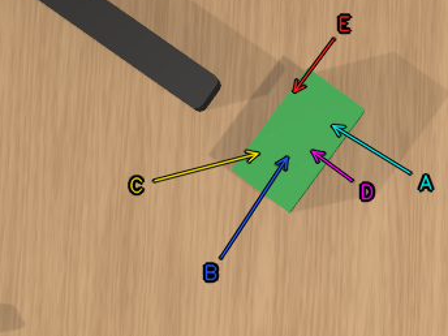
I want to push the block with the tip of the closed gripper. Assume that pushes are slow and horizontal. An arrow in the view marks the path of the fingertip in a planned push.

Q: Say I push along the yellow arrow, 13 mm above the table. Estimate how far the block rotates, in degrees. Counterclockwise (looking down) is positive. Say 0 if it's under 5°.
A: 13
